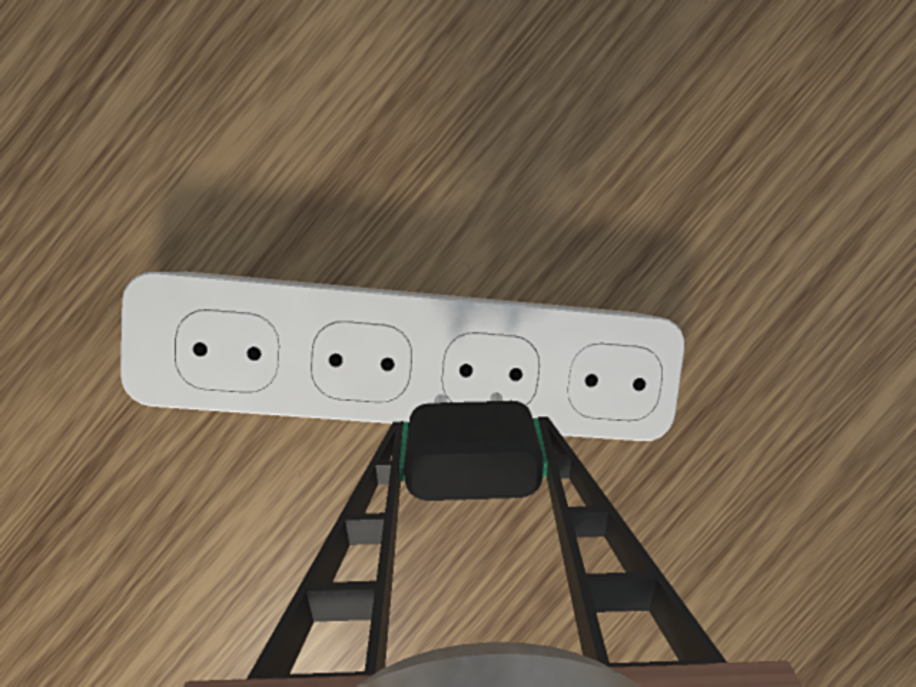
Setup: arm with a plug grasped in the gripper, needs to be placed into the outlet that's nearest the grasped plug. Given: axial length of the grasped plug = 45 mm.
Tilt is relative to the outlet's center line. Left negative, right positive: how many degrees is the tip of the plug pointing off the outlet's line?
3°
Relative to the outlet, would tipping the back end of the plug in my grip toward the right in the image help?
Yes
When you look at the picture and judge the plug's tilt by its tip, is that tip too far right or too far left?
The tip is too far right.
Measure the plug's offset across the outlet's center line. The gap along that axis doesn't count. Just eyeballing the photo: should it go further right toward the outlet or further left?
It should go further right.
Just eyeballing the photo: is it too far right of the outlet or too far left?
It's too far left.
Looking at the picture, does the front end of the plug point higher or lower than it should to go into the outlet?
higher
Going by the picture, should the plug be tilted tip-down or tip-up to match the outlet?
tip-down
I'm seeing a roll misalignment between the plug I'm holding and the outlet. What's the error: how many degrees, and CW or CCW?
8° CCW
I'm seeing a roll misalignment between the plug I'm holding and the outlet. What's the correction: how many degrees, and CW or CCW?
8° CW
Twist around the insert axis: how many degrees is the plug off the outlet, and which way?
8°, counterclockwise
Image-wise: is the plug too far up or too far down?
Too far down
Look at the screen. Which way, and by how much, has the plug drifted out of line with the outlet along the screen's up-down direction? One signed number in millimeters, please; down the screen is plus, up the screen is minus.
+5.5 mm
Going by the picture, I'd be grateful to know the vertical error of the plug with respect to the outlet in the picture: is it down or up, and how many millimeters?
Down, 5.5 mm
